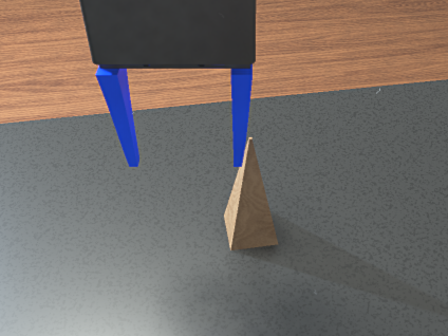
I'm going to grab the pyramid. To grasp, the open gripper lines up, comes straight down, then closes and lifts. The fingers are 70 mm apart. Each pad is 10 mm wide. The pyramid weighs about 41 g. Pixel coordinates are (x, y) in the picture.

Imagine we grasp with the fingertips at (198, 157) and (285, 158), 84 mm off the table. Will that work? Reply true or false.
true
